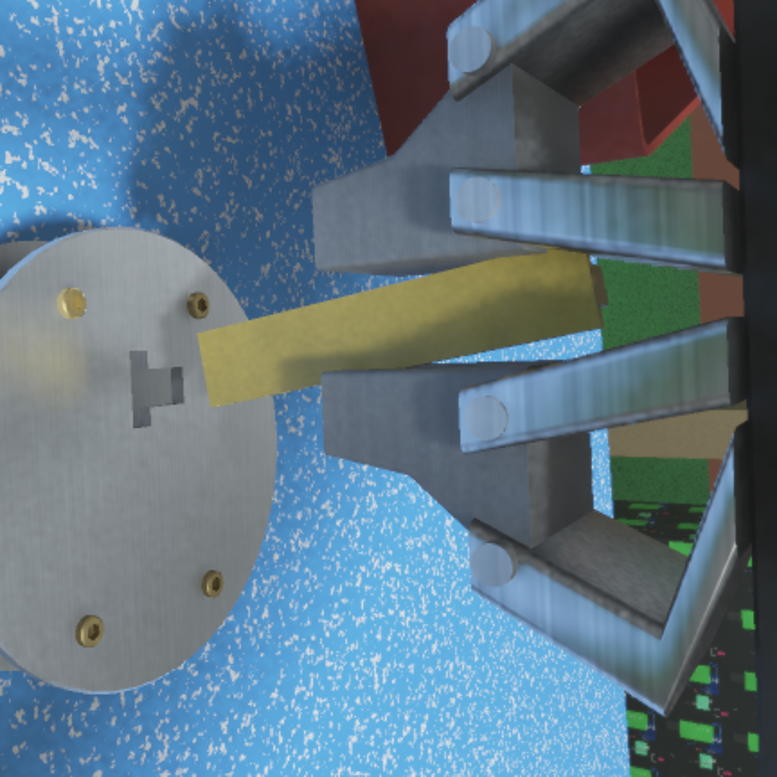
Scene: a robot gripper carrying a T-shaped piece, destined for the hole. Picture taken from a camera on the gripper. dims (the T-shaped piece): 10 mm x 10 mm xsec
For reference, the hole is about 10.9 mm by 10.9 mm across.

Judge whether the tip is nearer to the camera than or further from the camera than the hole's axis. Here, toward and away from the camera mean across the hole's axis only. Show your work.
Tip at [223, 368], hole at [158, 387]
Gap along the axis ≈ 11.4 mm
Pushed straight in, it lands at [162, 370]
Its miss has a component of 4.2 px further from the camera
Scale that way ≈ 4.75 px/mm
Offset = 4.2 / 4.75 = 0.9 mm
Answer: further

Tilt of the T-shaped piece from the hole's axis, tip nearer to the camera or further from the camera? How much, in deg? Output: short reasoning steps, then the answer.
If it were straight, the T-shaped piece would be seen about 51° from end-on
It's seen about 59° from end-on
Its rear end leans 59 - 51 = 8° further from the camera, so its tip points nearer to the camera
Answer: nearer, 8°

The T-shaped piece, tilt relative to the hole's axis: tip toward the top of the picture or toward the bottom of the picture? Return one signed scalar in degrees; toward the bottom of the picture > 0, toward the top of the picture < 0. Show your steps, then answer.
Tip at [223, 368]
50 mm back along its center line: [595, 285]
If it were straight, that would be at [590, 357]
The difference has a component of 74.4 px toward the top of the picture
At about 9.15 px/mm, that's 74.4 / 9.15 = 8.1 mm
Its rear end leans asin(8.1 / 50) = 9° that way, so its tip points toward the bottom of the picture
Answer: 9
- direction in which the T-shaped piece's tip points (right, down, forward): [-0.87, 0.19, 0.46]
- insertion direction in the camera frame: [-0.82, 0.02, 0.57]
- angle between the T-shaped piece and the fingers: 12°
